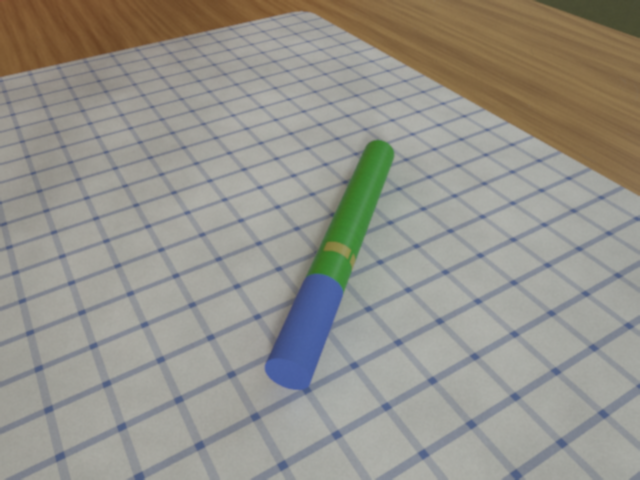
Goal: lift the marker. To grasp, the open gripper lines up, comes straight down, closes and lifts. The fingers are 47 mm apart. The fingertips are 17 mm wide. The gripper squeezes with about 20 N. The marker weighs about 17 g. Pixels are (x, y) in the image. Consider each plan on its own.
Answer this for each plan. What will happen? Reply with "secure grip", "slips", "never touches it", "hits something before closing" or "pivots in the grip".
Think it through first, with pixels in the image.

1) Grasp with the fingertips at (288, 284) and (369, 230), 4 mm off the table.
Way in: a finger hits the marker at (357, 202).
Answer: hits something before closing

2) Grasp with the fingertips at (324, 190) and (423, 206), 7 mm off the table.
Way in: clear.
The fingers overlap it by 10 mm from their tips.
Width at the pads: 16 mm
Once gripped, the pads press on it head-on.
Weight: about 17 g
Center of mass: (343, 240), 35 mm horizontally from the middle of where it's gripped
The pads can hold that.
Answer: secure grip

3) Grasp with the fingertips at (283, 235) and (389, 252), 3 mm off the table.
Way in: clear.
The fingers overlap it by 13 mm from their tips.
Width at the pads: 15 mm
Once gripped, the pads press on it head-on.
Weight: about 17 g
Center of mass: (343, 240), 3 mm horizontally from the middle of where it's gripped
The pads can hold that.
Answer: secure grip

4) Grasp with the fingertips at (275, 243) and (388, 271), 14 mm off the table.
Way in: clear.
The fingers overlap it by 2 mm from their tips.
They meet a corner or a slope.
That's too steep for friction to hold.
Answer: slips

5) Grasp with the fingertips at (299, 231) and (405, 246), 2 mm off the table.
Way in: clear.
The fingers overlap it by 14 mm from their tips.
Width at the pads: 16 mm
Once gripped, the pads press on it head-on.
Weight: about 17 g
Center of mass: (343, 240), 8 mm horizontally from the middle of where it's gripped
The pads can hold that.
Answer: secure grip

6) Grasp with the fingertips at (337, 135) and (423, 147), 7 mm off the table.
Way in: clear.
Between the pads: nothing. They close 5 mm to the side of it.
Answer: never touches it

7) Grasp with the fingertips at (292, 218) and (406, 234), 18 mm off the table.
Way in: clear.
Between the pads: nothing. They close 2 mm short of it.
Answer: never touches it

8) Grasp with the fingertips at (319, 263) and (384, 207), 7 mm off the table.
Way in: a finger hits the marker at (331, 254).
Answer: hits something before closing
